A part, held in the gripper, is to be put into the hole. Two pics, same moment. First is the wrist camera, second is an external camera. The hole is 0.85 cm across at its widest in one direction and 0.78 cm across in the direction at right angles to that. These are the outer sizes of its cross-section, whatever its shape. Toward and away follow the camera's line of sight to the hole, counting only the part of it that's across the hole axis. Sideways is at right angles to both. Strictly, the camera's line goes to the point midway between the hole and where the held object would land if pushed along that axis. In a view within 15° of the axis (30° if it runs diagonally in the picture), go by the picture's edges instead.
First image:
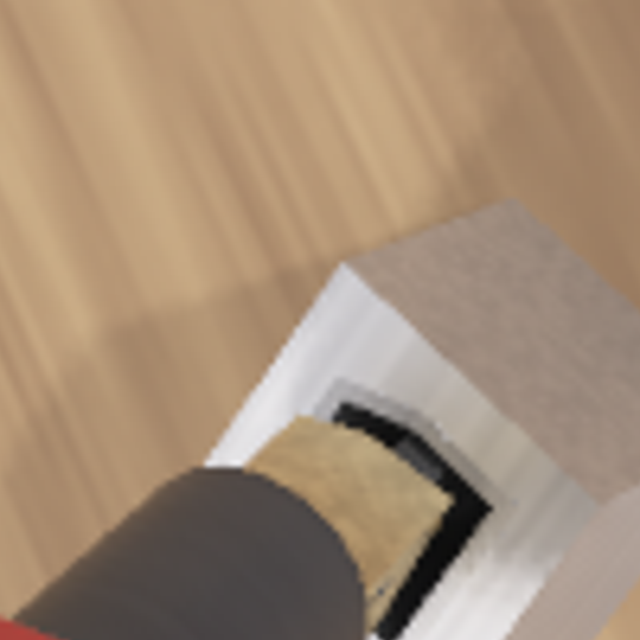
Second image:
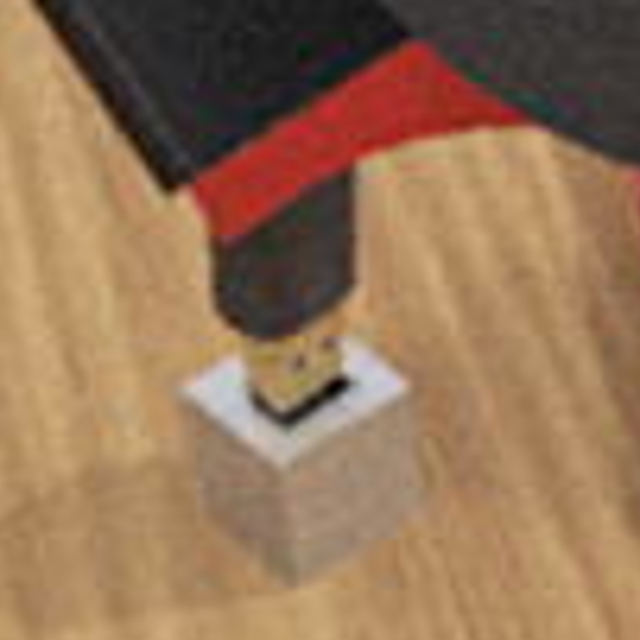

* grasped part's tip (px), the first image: [341, 514]
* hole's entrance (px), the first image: [375, 513]
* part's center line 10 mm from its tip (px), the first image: [248, 607]
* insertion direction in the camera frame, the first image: [0.57, 0.01, 0.82]
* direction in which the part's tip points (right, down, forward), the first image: [0.47, -0.11, 0.88]
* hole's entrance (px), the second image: [295, 387]
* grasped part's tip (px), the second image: [288, 370]
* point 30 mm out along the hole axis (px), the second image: [262, 143]
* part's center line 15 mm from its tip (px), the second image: [284, 267]
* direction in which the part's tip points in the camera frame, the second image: [-0.01, 0.62, 0.79]
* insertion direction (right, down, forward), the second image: [0.07, 0.72, 0.69]
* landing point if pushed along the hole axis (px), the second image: [289, 384]
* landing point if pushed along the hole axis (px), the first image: [361, 504]
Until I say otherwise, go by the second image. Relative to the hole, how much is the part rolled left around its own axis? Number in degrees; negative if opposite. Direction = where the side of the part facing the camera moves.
-3
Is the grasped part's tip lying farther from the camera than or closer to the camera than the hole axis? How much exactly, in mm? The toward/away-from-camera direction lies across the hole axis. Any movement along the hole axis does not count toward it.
0.5 mm farther
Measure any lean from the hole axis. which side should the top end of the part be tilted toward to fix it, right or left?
left
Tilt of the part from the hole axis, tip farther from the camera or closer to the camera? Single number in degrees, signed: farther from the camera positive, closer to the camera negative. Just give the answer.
9
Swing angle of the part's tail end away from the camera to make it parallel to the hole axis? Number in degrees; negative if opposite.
9
